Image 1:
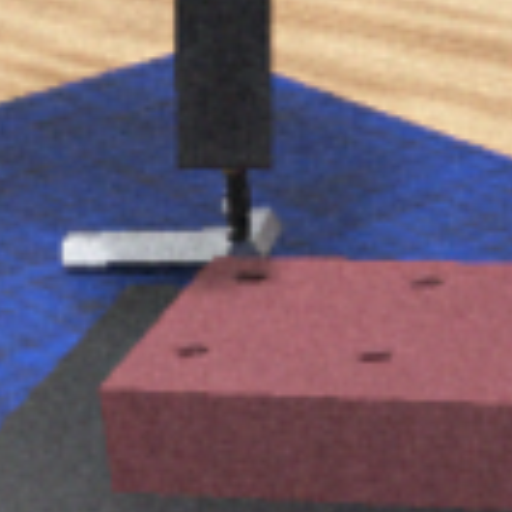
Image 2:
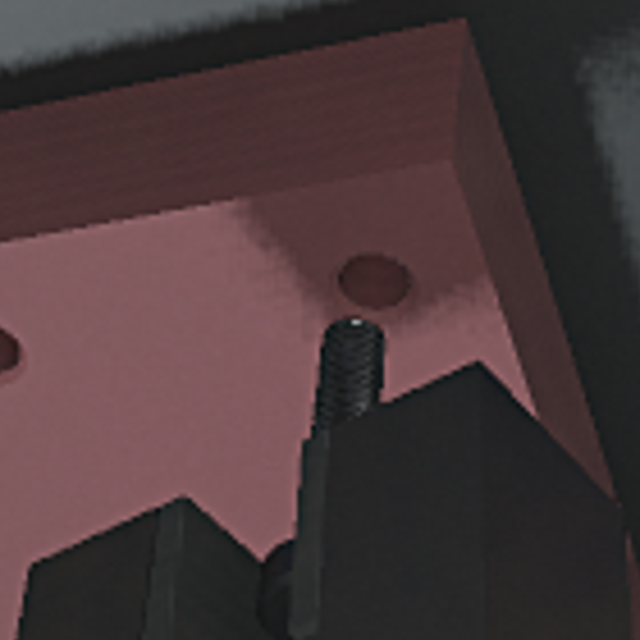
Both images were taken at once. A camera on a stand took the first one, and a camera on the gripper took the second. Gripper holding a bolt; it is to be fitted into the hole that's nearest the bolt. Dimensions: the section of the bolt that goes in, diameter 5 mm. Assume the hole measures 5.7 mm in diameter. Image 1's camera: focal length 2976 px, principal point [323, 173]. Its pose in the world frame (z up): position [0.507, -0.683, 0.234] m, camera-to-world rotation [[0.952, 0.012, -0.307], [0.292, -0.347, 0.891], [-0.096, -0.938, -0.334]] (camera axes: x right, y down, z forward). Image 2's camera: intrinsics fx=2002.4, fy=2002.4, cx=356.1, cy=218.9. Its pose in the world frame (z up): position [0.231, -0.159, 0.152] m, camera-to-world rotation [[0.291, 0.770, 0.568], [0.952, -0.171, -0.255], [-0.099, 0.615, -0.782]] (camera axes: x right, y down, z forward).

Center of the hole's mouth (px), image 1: [251, 276]
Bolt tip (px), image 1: [239, 238]
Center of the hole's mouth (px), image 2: [373, 288]
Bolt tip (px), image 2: [354, 339]
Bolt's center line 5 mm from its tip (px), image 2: [349, 387]
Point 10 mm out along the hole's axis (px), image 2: [361, 374]
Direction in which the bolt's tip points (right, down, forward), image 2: [0.07, -0.66, 0.75]
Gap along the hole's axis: 8 mm
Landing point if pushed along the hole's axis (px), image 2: [364, 274]
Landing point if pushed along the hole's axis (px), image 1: [243, 276]

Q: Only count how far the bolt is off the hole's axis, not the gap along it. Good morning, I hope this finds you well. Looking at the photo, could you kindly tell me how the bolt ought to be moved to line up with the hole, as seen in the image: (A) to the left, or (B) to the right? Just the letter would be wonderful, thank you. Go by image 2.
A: B

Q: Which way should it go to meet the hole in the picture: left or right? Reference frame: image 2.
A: Right

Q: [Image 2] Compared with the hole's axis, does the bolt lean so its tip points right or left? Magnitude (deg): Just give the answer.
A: Left, 2°

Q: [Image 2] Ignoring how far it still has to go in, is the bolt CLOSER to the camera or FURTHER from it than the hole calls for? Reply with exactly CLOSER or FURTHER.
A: CLOSER
